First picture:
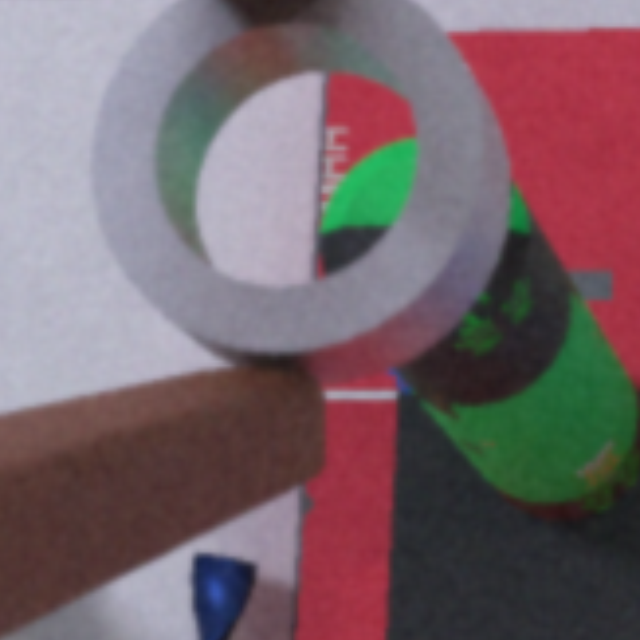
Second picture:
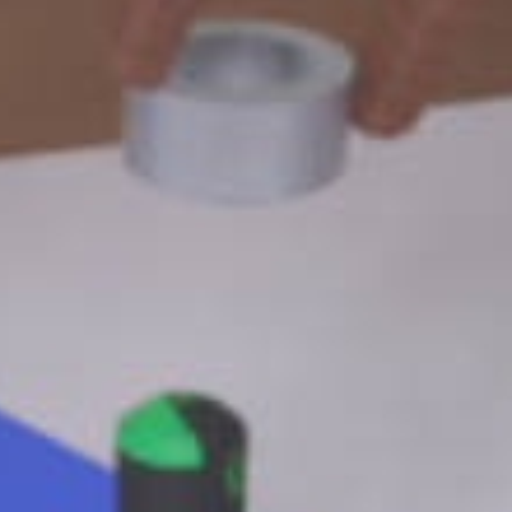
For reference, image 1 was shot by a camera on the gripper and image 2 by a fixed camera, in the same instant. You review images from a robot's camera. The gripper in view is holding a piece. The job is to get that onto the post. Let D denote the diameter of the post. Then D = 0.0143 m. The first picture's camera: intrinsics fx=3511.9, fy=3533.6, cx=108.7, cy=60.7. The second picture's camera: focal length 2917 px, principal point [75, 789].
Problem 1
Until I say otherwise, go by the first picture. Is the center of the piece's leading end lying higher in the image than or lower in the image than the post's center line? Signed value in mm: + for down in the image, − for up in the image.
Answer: 5.7
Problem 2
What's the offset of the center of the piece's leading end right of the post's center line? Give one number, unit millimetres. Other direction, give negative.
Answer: -0.4
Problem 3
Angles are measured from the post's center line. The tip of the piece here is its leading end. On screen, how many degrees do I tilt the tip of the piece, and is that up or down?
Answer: 3°, down
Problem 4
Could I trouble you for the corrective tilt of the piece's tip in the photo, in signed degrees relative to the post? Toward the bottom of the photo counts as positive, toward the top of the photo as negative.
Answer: +3°
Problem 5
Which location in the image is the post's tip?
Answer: [417, 231]
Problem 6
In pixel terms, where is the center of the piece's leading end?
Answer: [321, 196]
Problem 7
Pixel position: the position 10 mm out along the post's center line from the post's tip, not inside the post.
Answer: [387, 189]
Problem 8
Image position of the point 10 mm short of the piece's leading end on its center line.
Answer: [285, 154]
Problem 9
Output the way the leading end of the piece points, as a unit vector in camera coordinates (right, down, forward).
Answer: [0.26, 0.27, 0.93]
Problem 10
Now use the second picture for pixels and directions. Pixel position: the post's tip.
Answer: [180, 414]
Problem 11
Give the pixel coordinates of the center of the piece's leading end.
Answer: [233, 160]
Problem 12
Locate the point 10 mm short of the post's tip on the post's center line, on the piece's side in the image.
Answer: [180, 330]
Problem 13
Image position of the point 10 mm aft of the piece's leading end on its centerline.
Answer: [238, 64]
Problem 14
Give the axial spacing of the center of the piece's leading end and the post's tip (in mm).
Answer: 28.0
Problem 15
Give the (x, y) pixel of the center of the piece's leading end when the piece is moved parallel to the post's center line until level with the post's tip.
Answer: [230, 405]
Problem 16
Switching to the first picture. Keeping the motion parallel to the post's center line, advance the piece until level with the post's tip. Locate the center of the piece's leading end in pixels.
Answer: [413, 314]
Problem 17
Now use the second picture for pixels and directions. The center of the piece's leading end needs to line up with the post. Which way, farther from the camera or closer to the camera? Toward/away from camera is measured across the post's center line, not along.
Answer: Closer
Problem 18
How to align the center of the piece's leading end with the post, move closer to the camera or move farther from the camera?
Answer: Closer
